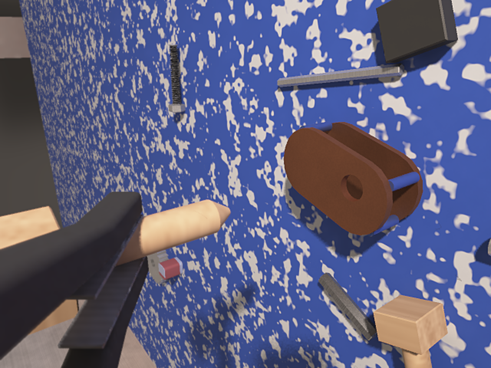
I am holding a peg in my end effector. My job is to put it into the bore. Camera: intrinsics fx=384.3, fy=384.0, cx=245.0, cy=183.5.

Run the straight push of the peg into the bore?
Not yet. Move the peg 5.8 mm down in the image. Then guide it straight in.
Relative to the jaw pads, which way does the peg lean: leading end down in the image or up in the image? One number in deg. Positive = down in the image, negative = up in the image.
0
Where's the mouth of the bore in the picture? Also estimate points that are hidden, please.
(351, 188)
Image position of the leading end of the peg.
(228, 211)
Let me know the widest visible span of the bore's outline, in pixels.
28
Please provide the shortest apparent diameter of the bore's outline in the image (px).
21
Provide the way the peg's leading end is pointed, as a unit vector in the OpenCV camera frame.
[0.80, -0.21, 0.56]
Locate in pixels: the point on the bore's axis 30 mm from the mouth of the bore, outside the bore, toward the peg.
(302, 204)
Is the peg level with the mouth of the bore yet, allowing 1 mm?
No
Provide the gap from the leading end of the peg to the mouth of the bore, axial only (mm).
64.0
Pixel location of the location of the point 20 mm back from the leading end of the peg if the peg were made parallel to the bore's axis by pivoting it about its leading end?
(176, 226)
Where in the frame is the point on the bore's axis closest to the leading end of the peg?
(232, 227)
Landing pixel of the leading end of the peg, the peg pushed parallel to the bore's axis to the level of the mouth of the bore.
(347, 175)
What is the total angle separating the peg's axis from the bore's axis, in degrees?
0
